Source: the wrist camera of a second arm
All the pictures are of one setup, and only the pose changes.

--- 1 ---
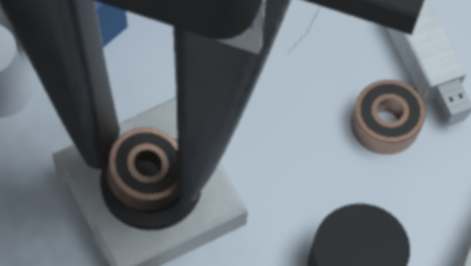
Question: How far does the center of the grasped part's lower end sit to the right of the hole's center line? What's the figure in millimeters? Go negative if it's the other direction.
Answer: -1.8
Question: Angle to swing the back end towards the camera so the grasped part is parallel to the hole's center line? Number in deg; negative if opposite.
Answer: -5
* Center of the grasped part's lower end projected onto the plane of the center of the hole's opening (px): x=145, y=181
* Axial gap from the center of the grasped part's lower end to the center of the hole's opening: 4.3 mm

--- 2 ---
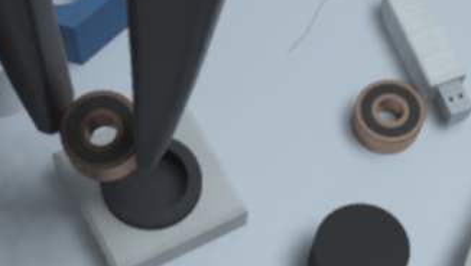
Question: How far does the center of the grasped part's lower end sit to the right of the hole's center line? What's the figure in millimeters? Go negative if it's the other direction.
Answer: -12.0
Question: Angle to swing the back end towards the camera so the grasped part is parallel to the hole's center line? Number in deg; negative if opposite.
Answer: -6
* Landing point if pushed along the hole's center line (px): x=113, y=183
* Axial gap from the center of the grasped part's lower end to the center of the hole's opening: 25.3 mm
